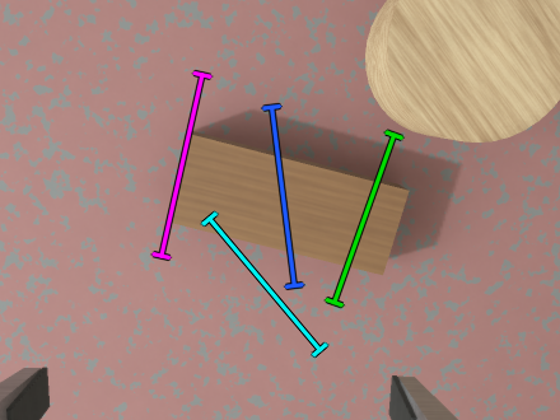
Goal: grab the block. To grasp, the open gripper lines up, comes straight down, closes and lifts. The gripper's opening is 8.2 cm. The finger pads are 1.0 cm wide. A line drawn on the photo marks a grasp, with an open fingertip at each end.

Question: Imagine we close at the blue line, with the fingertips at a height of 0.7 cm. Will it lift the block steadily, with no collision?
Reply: Yes
